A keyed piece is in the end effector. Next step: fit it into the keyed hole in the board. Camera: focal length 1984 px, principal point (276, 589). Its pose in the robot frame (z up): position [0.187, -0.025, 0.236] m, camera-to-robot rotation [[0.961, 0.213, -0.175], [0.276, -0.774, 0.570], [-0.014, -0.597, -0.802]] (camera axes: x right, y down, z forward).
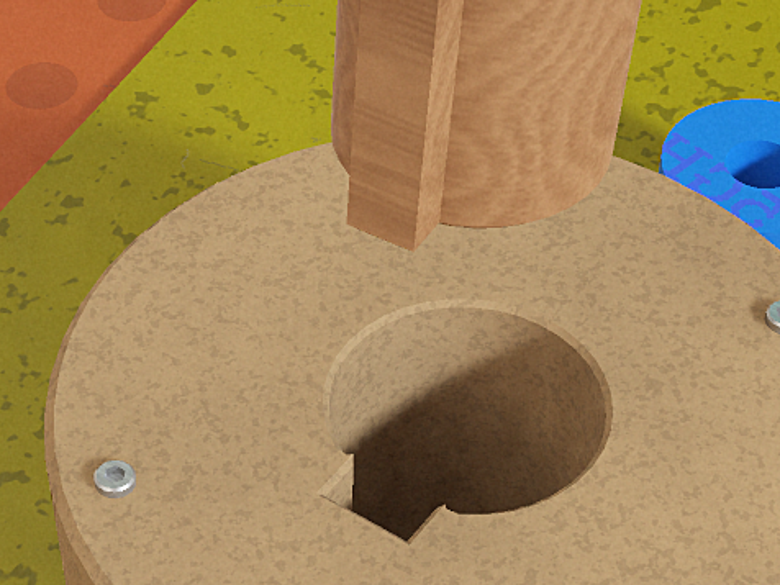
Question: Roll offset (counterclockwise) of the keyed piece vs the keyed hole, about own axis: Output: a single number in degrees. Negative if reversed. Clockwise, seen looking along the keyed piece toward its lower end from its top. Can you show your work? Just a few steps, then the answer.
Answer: Across its lower end, its midline runs from (359, 99) to (586, 187)
Matched to the keyed hole, that would run from (364, 93) to (581, 193)
So it's rolled about 5° counterclockwise
Final answer: +5

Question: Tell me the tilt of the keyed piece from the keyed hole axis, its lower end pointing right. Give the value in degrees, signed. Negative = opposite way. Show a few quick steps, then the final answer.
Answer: Lower end at (470, 142)
10 mm back along its center line: (479, 65)
If it were straight, that would be at (476, 68)
The difference has a component of 2.9 px right
At about 9.58 px/mm, that's 2.9 / 9.58 = 0.3 mm
Its top leans asin(0.3 / 10) = 2° that way, so its lower end points left
Final answer: -2

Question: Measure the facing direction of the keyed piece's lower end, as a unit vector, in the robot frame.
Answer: [-0.02, -0.05, -1.00]

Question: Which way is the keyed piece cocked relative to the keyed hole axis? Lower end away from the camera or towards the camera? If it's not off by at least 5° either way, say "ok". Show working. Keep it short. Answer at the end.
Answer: Lower end at (470, 142)
10 mm back along its center line: (479, 65)
If it were straight, that would be at (476, 68)
The difference has a component of 2.9 px away from the camera
At about 6.16 px/mm, that's 2.9 / 6.16 = 0.5 mm
Its top leans asin(0.5 / 10) = 3° that way, so its lower end points towards the camera
Final answer: ok

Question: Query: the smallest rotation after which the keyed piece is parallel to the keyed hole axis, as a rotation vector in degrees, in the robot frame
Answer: [3, -1, 0]

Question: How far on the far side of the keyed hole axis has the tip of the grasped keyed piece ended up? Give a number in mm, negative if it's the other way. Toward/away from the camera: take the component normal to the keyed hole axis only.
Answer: +1.2

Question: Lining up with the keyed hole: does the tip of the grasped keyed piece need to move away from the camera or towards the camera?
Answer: Towards

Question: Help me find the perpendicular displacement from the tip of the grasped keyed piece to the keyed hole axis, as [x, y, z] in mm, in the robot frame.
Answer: [2.5, -0.9, 0.0]

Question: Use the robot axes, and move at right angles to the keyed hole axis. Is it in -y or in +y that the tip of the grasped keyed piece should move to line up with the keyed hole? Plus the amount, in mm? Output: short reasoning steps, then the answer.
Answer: Move right ≈ 2.3 mm, along [0.99, 0.16, 0.00]
Move away from the camera ≈ -1.2 mm, along [-0.16, 0.99, 0.00]
y: 2.3 × 0.16 + -1.2 × 0.99 = -0.8 mm
Final answer: 0.8 mm -y
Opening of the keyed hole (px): (467, 402)
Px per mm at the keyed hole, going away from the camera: 6.0
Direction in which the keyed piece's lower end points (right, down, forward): [-0.02, 0.63, 0.78]
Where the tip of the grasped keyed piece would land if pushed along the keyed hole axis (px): (449, 393)
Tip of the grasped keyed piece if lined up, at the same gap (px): (490, 151)
